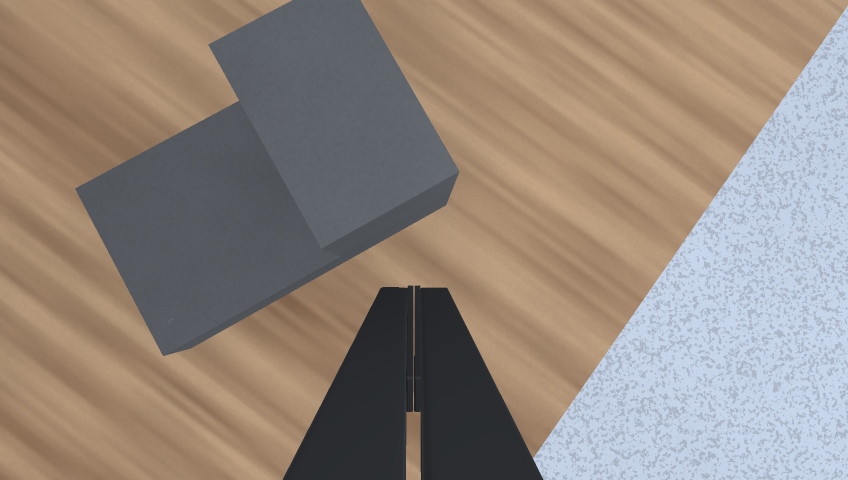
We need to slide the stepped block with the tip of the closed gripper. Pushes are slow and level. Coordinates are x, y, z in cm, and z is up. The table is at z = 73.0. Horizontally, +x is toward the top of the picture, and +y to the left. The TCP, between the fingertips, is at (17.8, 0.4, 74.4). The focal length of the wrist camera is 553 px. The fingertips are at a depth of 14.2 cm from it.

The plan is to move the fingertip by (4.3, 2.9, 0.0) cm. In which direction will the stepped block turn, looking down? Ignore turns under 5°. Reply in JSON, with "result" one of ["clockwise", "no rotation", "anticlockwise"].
{"result": "anticlockwise"}

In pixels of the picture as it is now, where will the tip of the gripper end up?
(305, 135)

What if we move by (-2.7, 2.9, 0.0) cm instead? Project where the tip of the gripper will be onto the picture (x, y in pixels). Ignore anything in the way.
(297, 408)

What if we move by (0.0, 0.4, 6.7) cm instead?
(388, 316)

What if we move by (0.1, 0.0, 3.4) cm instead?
(415, 304)

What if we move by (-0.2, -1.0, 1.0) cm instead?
(456, 313)

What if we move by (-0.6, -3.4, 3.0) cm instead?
(580, 335)

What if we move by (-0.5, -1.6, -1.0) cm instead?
(471, 318)

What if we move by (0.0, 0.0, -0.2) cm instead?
(414, 301)
